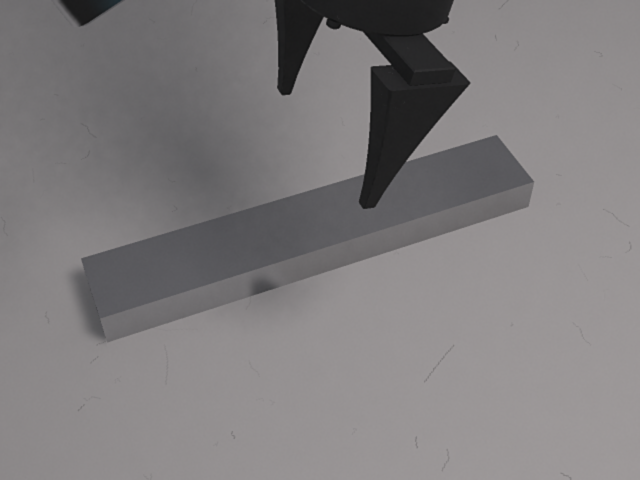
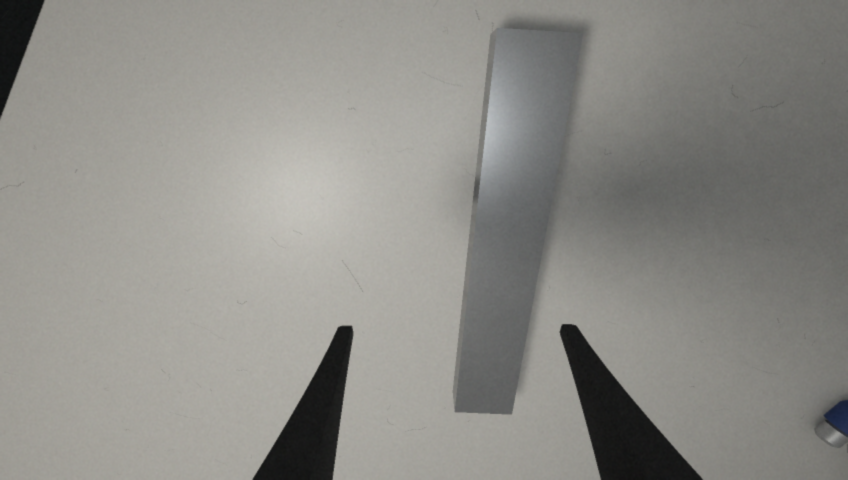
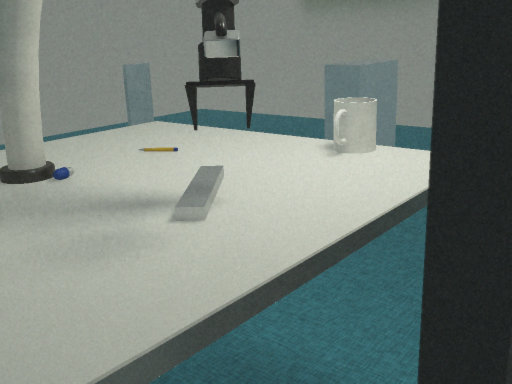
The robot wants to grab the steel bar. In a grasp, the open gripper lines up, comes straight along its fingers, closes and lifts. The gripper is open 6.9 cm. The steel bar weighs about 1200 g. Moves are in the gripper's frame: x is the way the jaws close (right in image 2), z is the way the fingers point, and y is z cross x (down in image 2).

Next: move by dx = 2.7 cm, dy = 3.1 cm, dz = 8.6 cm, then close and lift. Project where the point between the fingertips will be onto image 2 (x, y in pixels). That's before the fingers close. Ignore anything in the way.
(491, 245)

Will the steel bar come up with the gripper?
Yes

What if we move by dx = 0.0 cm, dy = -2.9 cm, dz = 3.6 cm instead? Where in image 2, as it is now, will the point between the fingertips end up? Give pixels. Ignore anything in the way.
(453, 199)

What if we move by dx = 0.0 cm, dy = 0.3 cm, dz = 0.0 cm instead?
(456, 335)
